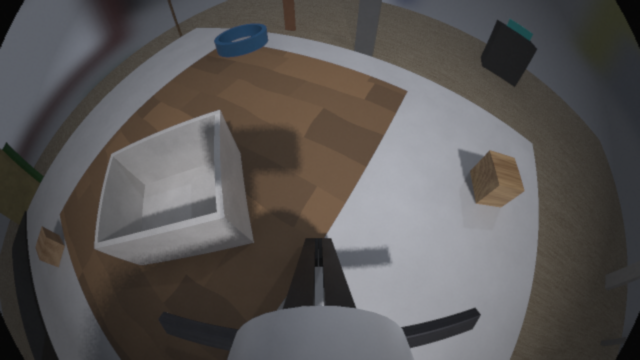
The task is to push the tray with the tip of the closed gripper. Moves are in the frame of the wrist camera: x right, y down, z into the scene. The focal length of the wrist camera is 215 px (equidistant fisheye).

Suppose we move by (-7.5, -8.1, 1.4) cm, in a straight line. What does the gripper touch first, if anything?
The tray

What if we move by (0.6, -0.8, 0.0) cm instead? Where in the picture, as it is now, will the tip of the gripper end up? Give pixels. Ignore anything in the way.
(327, 230)

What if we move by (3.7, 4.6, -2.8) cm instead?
(375, 317)

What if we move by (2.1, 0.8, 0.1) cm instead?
(347, 252)
